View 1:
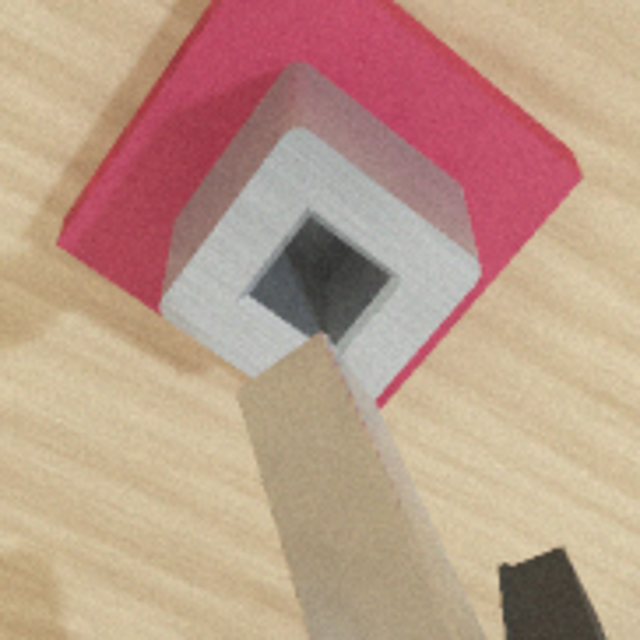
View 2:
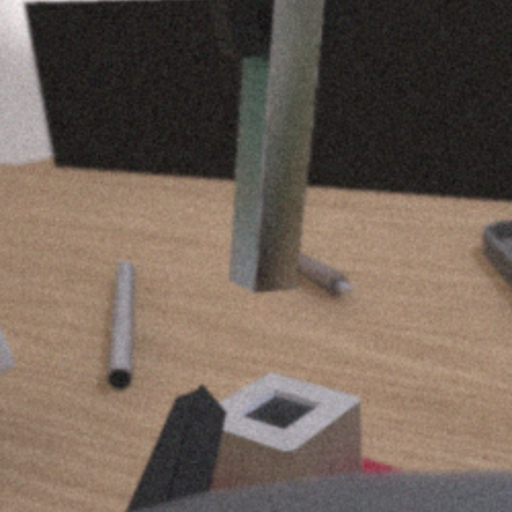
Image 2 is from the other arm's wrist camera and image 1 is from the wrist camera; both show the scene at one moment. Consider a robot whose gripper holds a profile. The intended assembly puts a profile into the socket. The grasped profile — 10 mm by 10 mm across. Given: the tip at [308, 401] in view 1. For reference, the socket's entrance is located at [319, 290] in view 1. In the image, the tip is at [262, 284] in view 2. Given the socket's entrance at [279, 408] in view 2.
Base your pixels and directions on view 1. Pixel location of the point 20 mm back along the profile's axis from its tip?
[346, 501]
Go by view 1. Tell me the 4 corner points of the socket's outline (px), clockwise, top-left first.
[309, 219], [392, 281], [329, 356], [247, 299]
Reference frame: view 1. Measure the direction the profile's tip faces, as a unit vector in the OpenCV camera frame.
[-0.19, -0.56, 0.80]
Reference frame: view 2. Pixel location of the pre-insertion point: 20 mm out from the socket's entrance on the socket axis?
[272, 320]
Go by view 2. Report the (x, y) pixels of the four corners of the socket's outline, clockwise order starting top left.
[241, 413], [275, 392], [316, 403], [283, 426]
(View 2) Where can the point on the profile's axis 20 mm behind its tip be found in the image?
[270, 181]
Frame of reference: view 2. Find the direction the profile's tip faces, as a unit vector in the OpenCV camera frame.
[-0.13, 0.93, 0.34]
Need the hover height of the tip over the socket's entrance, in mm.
27
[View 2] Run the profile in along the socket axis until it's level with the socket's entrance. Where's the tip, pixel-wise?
[272, 406]
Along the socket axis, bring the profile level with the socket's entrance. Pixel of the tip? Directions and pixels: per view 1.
[306, 280]
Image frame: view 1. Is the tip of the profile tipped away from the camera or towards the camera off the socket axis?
Away
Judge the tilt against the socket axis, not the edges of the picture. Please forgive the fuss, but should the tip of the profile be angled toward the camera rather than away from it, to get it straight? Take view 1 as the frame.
Yes
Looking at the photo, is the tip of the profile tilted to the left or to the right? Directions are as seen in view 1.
To the left.
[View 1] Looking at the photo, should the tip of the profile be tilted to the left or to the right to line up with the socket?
To the right.
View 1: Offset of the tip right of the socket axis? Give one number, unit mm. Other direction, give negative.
-1
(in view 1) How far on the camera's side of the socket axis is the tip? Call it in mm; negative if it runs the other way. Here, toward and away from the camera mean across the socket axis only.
1
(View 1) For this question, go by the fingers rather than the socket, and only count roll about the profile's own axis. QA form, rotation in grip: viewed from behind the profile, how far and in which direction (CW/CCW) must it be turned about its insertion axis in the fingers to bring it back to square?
6.0° CW
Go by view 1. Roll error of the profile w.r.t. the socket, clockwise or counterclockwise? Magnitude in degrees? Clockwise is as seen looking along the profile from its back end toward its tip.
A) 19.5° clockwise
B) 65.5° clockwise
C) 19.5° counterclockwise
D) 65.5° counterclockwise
A
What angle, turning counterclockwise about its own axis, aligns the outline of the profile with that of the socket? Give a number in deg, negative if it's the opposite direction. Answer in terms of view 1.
19.5
